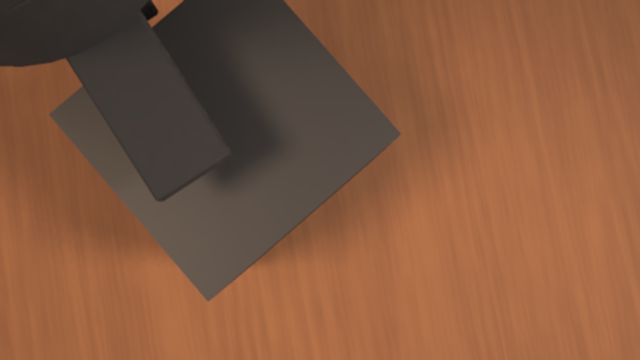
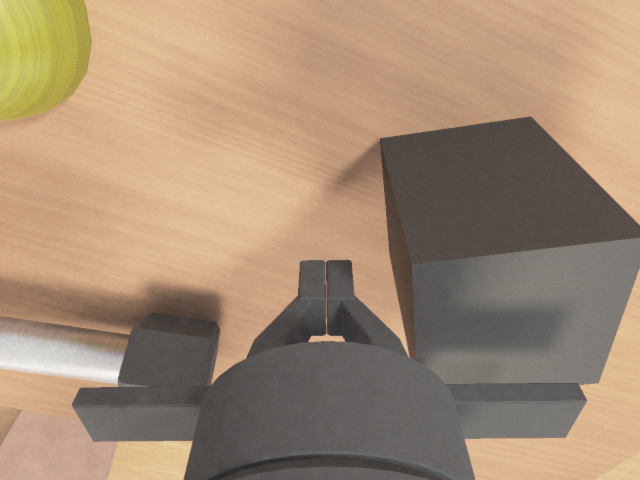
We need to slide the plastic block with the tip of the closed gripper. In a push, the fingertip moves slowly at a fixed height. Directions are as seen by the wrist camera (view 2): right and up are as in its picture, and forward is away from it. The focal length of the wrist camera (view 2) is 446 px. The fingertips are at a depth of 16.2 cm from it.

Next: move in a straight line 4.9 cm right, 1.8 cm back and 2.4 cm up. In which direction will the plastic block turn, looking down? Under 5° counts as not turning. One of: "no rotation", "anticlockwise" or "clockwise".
clockwise
